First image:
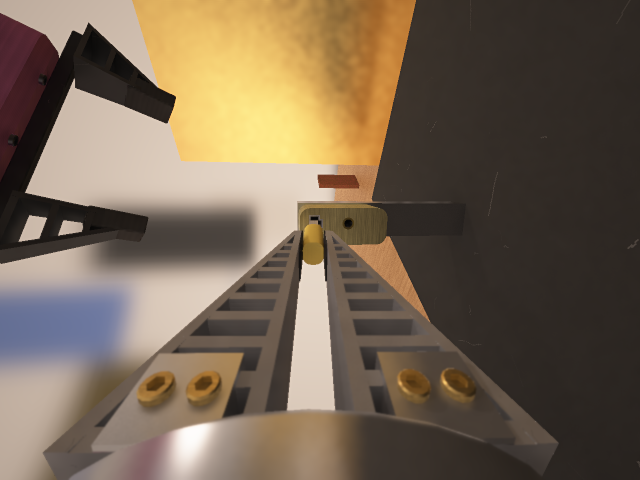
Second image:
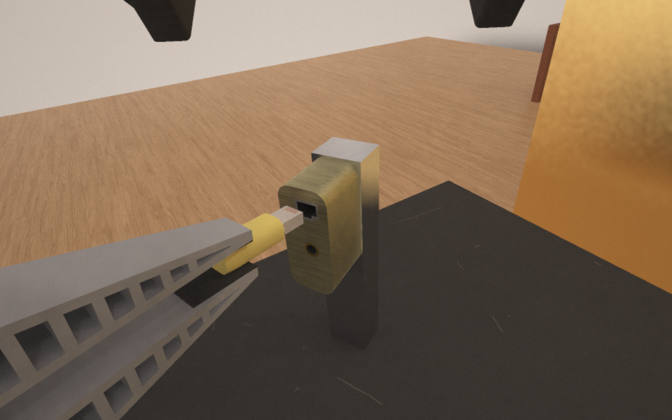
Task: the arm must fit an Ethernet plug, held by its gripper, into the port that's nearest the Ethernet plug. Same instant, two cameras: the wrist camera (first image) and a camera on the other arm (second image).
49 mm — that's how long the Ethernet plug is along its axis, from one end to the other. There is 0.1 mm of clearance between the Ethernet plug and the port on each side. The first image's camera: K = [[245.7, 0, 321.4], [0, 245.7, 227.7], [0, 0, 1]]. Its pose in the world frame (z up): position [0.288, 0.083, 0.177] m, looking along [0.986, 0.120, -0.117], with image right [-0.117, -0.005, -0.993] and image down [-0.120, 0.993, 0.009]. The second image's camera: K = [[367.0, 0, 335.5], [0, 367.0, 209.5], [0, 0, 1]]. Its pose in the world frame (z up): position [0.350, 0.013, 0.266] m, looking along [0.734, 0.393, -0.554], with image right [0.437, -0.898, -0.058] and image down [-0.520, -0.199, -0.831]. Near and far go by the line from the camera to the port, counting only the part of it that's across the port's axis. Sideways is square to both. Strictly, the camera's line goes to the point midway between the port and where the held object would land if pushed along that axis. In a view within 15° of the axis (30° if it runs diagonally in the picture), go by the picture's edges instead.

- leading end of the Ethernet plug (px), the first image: (313, 227)
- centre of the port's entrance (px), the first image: (314, 223)
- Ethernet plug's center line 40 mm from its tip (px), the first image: (313, 247)
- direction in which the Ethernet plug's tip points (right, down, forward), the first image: [-0.03, -0.33, 0.94]
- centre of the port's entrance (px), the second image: (306, 209)
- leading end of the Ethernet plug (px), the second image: (295, 214)
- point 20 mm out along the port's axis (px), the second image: (284, 229)
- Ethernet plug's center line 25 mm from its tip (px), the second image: (258, 235)
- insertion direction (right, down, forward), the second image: [0.49, -0.51, 0.71]
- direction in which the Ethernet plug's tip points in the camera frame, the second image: [0.62, -0.39, 0.68]
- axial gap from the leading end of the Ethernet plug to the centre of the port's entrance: 8.2 mm
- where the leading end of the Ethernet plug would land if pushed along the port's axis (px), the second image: (304, 206)
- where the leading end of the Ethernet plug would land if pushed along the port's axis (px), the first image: (312, 225)
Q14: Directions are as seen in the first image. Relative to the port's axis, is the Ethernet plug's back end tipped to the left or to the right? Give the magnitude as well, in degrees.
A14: left, 5.1°
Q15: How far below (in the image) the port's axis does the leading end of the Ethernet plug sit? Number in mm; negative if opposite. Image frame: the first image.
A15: 1.5
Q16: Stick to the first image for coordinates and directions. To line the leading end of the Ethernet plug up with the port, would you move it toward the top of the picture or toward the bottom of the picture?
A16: up
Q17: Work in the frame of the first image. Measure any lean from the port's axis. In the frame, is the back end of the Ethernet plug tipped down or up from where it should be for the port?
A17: down
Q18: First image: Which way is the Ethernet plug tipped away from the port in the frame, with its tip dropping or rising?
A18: rising
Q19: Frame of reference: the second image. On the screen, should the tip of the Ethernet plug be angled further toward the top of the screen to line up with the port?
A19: Yes
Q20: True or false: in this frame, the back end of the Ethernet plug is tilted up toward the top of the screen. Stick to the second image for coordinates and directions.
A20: True
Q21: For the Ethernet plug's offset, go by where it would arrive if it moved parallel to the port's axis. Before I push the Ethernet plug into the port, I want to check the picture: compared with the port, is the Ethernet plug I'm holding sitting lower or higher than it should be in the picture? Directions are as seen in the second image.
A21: higher
